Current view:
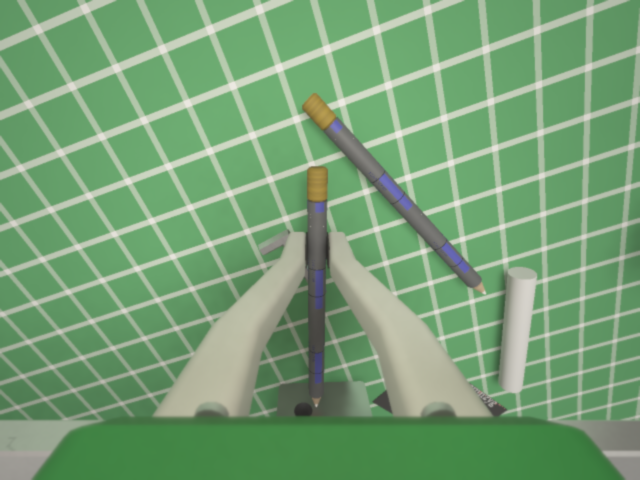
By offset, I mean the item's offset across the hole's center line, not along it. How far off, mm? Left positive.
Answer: -7.9 mm

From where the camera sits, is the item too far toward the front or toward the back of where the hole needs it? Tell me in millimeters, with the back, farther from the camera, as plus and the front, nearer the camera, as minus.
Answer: +2.7 mm
